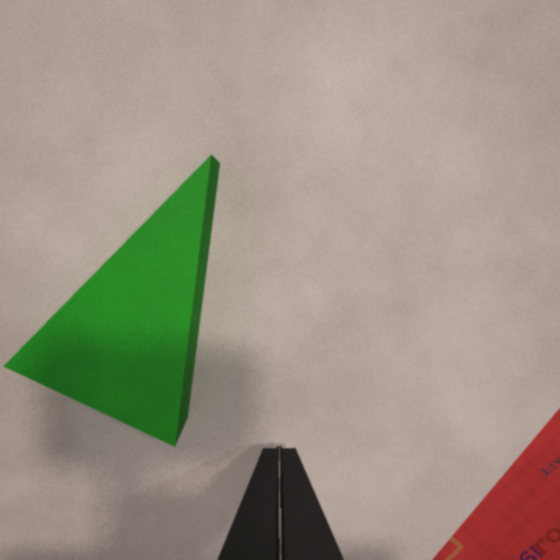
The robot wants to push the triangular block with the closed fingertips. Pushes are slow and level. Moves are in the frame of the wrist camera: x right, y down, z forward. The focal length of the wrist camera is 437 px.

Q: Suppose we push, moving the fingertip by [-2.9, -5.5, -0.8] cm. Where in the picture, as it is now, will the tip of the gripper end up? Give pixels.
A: [179, 280]

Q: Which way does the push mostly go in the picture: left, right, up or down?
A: up

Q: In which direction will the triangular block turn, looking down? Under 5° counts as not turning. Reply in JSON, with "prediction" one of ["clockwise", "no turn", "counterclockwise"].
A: {"prediction": "counterclockwise"}
